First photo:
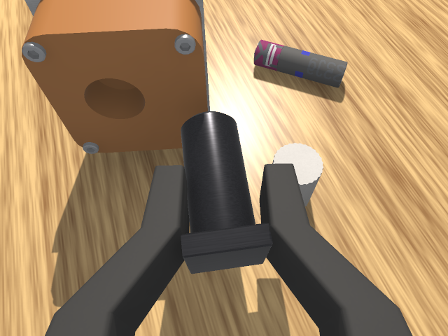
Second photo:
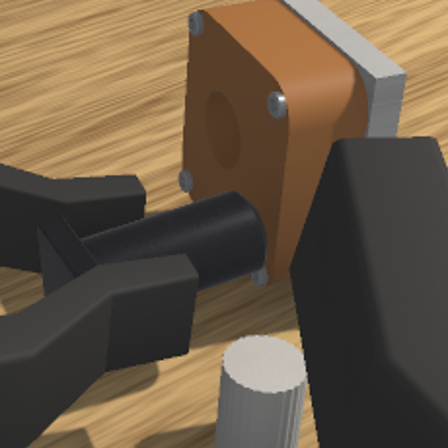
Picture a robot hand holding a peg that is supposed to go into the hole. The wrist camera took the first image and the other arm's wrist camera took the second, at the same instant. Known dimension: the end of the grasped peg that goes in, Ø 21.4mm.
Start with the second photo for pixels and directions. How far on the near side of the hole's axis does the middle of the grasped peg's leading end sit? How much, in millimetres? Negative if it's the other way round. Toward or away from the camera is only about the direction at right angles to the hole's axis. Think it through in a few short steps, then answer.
The second photo: tip at (249, 229), hole at (222, 130)
The first photo: tip at (208, 125), hole at (115, 100)
Let g be the gap along the axis, d the offset away from the second photo's camera, and s the offset downward in the second photo
s ≈ 26.6 mm
In the second photo it looks -2.1 mm out along the axis: 0.92 g + 0.4 d - 0.02 s = -2.1
In the first photo it looks 34.6 mm across the axis (right is positive): -0.54 d + 0.84 s = 34.6
Solving: g = 8.2 mm, d = -22.7 mm
So: +22.7

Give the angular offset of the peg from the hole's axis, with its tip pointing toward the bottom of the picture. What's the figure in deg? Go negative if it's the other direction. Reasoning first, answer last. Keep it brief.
Tip at (249, 229)
20 mm back along its center line: (178, 253)
If it were straight, that would be at (176, 244)
The difference has a component of 8.6 px toward the bottom of the picture
At about 4.07 px/mm, that's 8.6 / 4.07 = 2.1 mm
Its back end leans asin(2.1 / 20) = 6° that way, so its tip points toward the top of the picture
So: -6

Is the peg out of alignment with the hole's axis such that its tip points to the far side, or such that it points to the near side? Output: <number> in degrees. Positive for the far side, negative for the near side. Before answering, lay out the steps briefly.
Tip at (249, 229)
20 mm back along its center line: (178, 253)
If it were straight, that would be at (176, 244)
The difference has a component of 0.3 px to the near side
At about 1.45 px/mm, that's 0.3 / 1.45 = 0.2 mm
Its back end leans asin(0.2 / 20) = 1° that way, so its tip points to the far side
So: +1

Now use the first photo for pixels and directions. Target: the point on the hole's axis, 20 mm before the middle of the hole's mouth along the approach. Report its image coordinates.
(109, 143)

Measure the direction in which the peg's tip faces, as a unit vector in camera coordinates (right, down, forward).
[-0.14, -0.88, 0.45]

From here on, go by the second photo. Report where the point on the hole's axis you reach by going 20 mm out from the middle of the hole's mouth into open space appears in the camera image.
(153, 143)

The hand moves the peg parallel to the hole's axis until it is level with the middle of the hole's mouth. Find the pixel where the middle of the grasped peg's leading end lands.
(278, 222)

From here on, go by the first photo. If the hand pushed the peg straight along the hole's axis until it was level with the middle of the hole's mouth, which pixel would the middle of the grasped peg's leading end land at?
(207, 109)
